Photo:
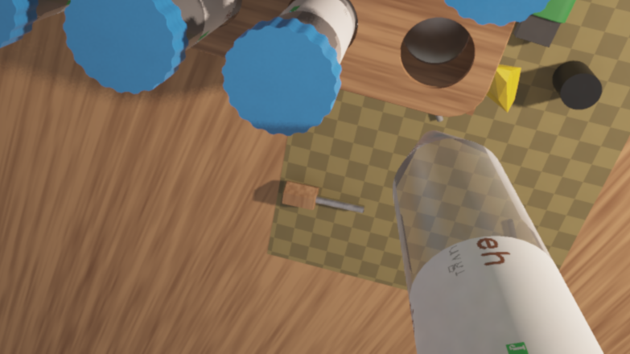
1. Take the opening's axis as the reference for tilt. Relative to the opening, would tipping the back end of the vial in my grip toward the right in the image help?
No

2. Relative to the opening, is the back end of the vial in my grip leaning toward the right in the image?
Yes

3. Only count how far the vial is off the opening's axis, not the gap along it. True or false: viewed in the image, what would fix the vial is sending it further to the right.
True

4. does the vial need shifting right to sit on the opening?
yes

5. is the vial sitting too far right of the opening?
no

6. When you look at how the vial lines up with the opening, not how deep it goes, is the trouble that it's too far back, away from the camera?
Yes
